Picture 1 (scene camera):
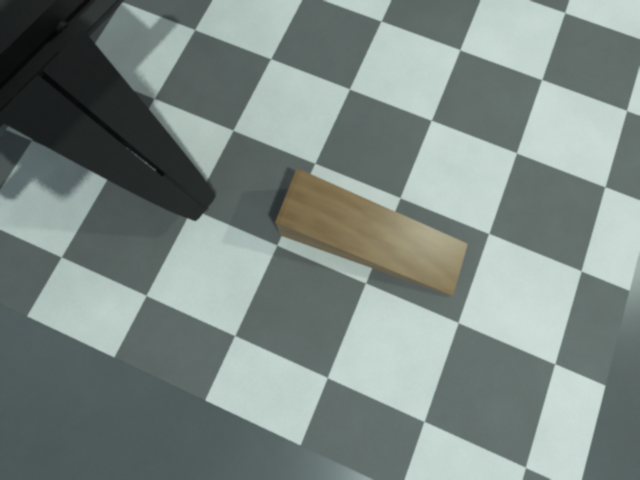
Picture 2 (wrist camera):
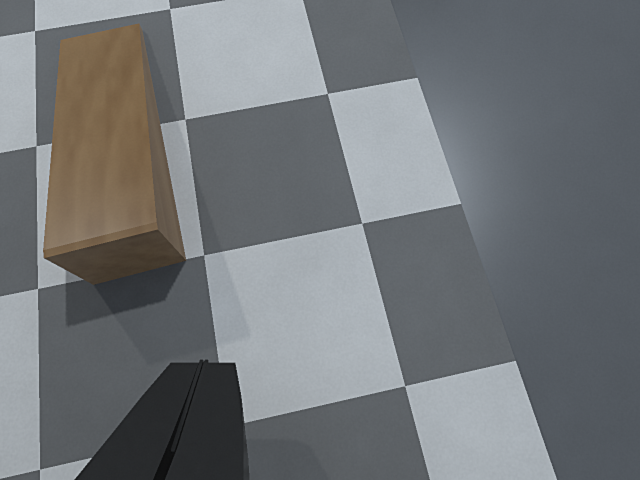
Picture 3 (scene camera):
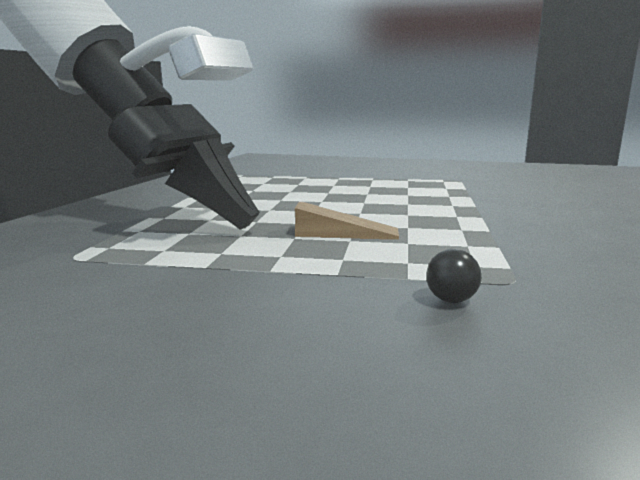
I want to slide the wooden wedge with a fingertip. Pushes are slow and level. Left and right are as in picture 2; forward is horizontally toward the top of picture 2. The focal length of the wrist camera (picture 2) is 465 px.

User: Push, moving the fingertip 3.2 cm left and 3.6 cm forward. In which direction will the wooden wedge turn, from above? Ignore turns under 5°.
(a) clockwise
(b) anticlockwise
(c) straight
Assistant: a

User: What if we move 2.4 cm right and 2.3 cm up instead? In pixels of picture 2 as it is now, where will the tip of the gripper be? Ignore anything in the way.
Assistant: (311, 383)
